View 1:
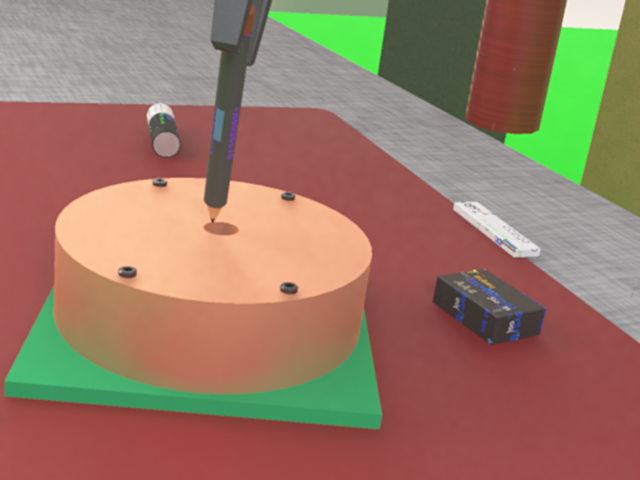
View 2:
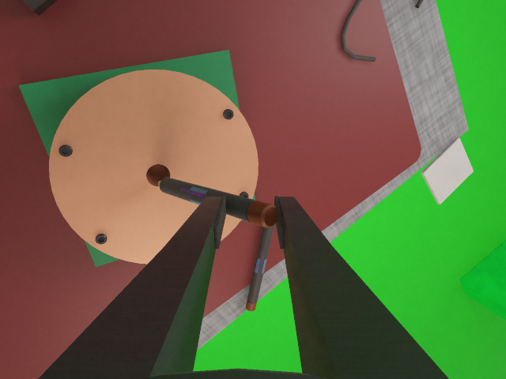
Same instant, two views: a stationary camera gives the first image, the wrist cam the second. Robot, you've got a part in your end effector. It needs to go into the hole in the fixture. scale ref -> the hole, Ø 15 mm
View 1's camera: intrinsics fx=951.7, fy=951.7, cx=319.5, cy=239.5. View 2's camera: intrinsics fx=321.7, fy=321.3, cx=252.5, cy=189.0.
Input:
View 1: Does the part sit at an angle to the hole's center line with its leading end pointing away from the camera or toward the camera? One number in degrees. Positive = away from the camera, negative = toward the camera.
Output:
22
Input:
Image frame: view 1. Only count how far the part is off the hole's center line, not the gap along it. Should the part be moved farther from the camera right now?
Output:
No
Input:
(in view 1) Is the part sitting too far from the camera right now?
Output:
Yes
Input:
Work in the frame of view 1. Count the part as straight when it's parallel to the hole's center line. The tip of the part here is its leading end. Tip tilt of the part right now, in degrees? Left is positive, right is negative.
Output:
+2°
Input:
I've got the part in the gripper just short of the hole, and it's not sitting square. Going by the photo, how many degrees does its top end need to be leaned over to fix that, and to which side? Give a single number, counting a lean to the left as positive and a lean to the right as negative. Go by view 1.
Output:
2°
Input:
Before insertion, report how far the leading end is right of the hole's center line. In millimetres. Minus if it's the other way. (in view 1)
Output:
-4
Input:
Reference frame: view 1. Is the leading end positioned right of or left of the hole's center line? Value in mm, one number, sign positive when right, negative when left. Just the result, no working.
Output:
-4
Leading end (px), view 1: (212,221)
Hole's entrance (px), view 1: (221,228)
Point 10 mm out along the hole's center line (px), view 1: (223,206)
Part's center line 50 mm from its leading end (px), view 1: (224,130)
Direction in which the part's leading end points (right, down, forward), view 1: [-0.17, 0.70, 0.69]
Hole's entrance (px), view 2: (158,175)
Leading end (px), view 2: (157,182)
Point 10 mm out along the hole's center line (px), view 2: (159,179)
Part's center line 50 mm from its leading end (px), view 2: (198,194)
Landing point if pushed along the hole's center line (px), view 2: (157,181)
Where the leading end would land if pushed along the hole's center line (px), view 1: (212,226)
